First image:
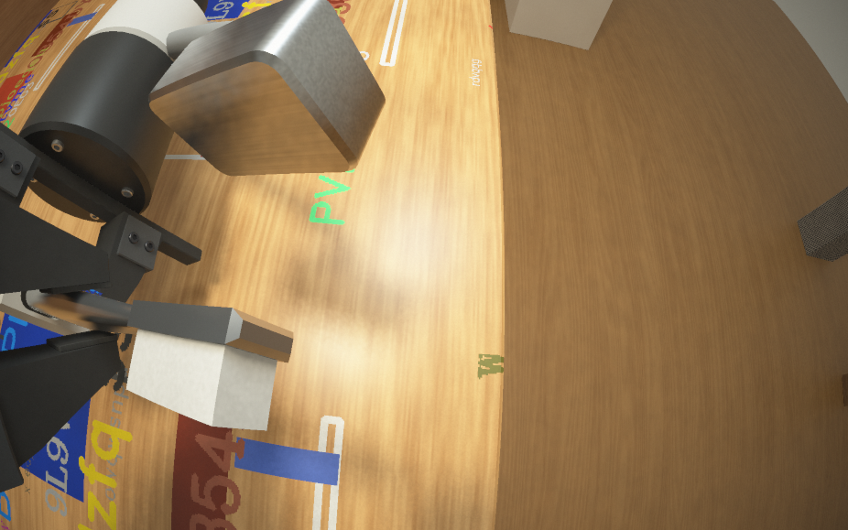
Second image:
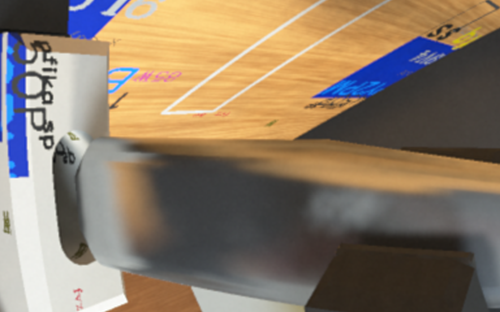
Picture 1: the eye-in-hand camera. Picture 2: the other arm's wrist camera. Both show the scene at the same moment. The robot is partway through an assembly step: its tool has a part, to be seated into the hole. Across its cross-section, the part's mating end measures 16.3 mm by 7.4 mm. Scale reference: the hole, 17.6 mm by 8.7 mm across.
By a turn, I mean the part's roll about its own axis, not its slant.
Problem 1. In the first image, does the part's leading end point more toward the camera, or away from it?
Away
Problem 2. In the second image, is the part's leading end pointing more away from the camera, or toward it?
Away
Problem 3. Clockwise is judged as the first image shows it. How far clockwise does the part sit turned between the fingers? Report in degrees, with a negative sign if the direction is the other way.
+25
